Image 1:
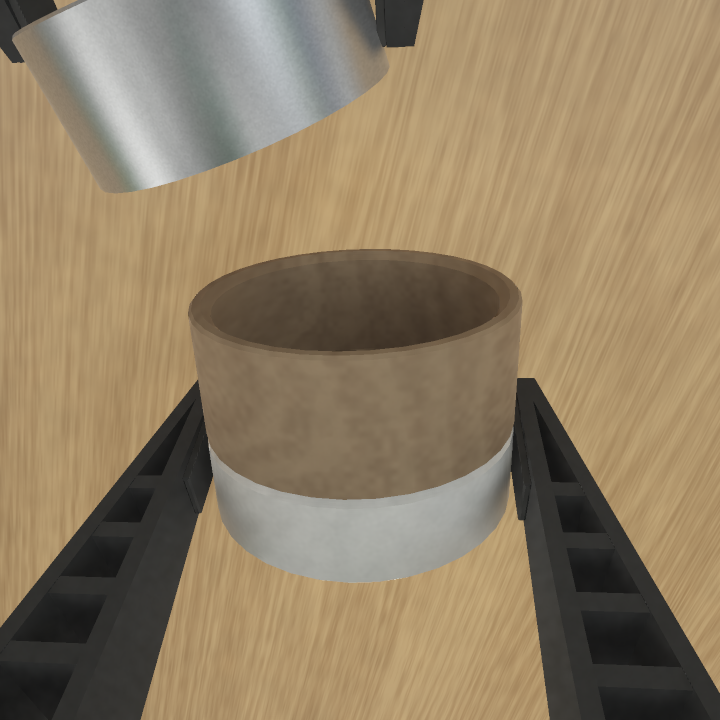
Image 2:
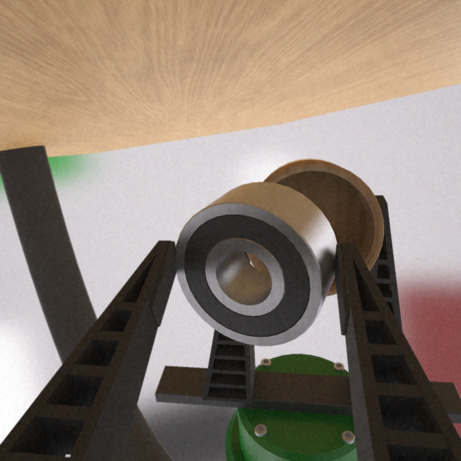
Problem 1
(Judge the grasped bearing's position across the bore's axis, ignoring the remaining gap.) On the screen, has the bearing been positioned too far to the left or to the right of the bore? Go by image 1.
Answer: It has been positioned too far to the left.

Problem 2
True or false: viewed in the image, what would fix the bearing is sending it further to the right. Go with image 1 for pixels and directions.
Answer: True

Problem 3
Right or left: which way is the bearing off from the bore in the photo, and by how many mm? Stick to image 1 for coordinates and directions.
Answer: Left, 11.7 mm

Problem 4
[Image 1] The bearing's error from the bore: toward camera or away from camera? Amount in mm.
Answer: Away from camera, 1.9 mm.

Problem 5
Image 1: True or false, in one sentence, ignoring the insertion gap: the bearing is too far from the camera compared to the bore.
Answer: True, it is too far from the camera.

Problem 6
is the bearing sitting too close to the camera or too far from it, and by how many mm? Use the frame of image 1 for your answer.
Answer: too far from the camera, 1.9 mm

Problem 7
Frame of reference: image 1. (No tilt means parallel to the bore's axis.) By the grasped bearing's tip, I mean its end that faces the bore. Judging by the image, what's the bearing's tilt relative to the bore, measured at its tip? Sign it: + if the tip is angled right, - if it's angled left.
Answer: 18°

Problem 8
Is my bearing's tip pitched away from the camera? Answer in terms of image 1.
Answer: Yes.

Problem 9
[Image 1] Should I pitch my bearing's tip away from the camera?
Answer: No.

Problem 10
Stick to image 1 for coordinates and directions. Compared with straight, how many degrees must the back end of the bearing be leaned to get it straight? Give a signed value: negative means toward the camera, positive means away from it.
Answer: +7°
